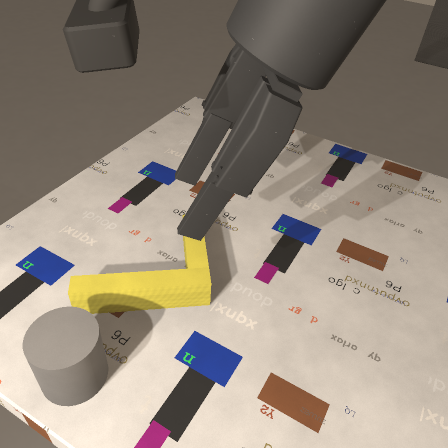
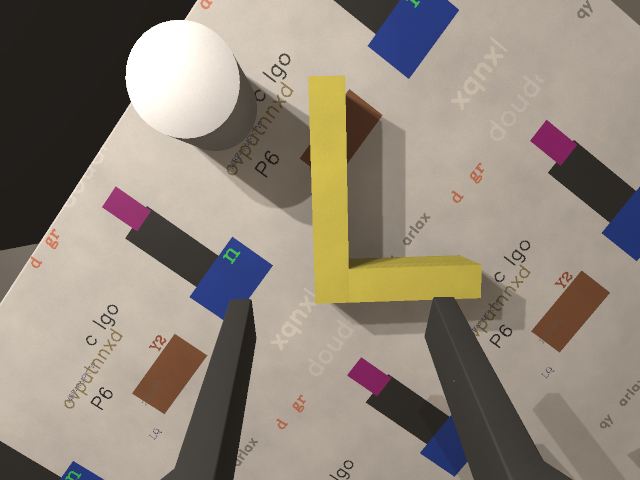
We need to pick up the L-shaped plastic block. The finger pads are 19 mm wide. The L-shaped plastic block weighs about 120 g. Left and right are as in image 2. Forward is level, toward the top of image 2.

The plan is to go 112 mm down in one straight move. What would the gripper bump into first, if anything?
The L-shaped plastic block
